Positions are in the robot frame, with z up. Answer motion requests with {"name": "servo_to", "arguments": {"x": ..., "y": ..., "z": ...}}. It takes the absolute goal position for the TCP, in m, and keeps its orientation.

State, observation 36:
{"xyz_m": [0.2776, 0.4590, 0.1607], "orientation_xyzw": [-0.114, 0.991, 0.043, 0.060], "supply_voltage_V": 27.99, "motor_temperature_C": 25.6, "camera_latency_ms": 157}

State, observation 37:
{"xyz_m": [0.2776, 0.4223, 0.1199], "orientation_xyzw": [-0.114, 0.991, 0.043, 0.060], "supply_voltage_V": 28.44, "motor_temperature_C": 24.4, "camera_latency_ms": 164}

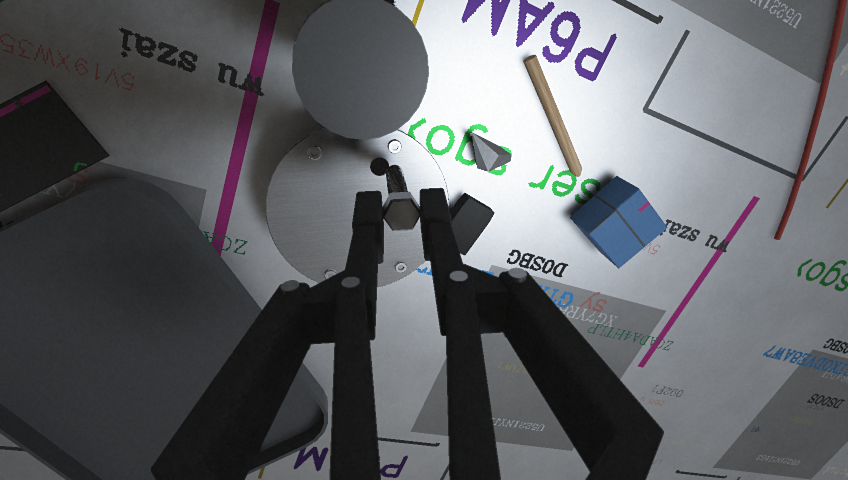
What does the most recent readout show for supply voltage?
28.44 V

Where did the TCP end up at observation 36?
[0.2776, 0.4590, 0.1607]
